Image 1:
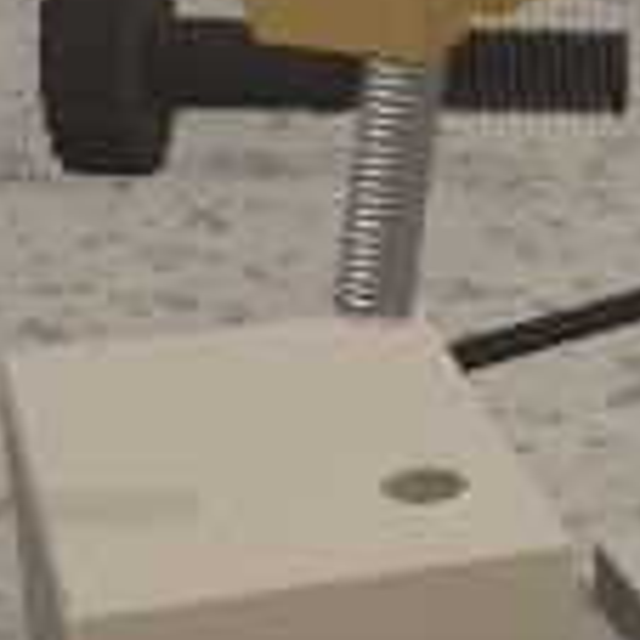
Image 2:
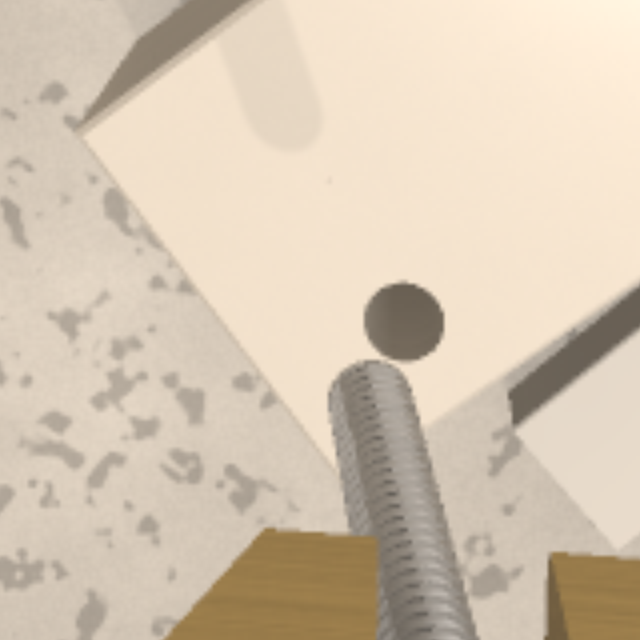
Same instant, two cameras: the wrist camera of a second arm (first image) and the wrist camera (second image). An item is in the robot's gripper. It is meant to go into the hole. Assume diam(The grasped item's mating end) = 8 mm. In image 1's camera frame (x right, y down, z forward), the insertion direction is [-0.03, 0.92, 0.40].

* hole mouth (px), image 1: (423, 485)
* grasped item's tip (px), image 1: (372, 313)
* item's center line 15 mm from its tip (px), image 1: (392, 165)
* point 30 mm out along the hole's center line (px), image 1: (408, 206)
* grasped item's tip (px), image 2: (369, 396)
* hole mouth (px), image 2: (404, 322)
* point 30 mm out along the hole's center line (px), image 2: (405, 501)
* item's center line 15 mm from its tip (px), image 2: (396, 520)
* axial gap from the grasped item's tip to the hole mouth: 19.6 mm
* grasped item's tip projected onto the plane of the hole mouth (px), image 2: (373, 294)
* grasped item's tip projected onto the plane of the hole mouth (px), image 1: (383, 494)
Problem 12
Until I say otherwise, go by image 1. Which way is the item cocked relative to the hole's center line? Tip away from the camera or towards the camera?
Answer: towards
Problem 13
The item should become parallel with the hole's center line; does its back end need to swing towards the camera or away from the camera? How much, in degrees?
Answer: 6 deg towards
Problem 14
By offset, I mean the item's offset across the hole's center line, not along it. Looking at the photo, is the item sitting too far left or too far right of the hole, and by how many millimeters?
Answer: Too far left, 4.1 mm
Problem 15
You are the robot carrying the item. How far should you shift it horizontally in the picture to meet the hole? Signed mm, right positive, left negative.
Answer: +4.1 mm
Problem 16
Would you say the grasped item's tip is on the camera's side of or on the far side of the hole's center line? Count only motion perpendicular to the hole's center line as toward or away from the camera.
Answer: camera's side
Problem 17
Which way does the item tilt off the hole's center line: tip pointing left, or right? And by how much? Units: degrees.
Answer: 10 deg left
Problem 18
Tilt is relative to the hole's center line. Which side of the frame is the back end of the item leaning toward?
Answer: Right
